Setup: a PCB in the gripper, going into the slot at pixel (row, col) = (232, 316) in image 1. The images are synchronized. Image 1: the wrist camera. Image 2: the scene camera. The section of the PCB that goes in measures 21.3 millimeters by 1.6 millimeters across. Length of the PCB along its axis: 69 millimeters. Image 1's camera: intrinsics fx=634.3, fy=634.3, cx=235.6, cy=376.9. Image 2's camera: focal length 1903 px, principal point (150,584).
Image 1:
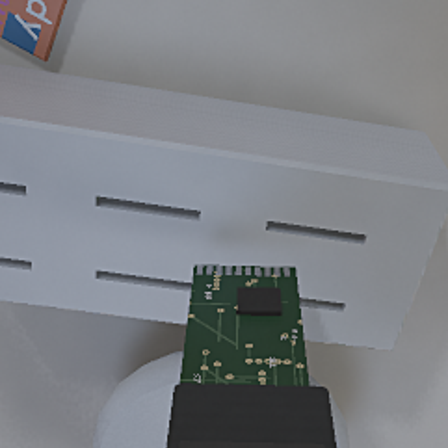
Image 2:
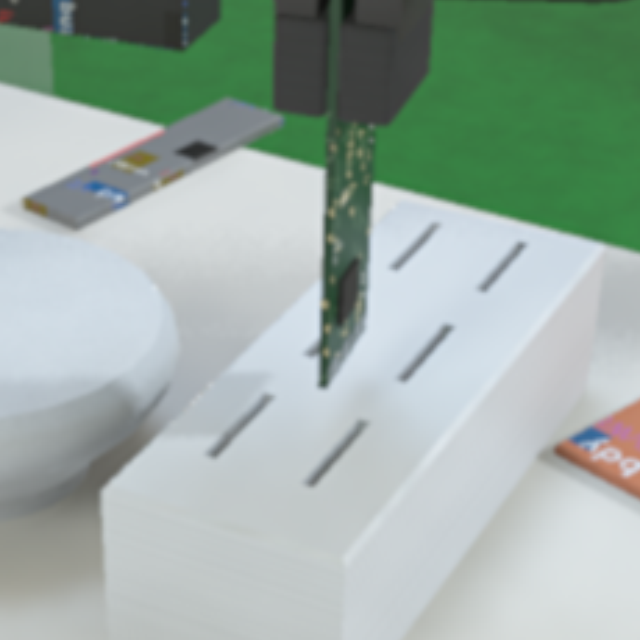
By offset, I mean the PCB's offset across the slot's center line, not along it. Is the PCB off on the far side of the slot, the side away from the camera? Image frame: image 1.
Yes

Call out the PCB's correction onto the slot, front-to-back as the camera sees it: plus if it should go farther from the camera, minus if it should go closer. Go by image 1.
-2.1 mm

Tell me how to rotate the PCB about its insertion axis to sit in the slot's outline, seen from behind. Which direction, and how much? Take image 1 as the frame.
Clockwise, 7 degrees

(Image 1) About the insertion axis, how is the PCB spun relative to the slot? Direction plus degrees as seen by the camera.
CCW 7°

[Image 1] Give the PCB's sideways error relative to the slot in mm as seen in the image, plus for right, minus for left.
-15.8 mm
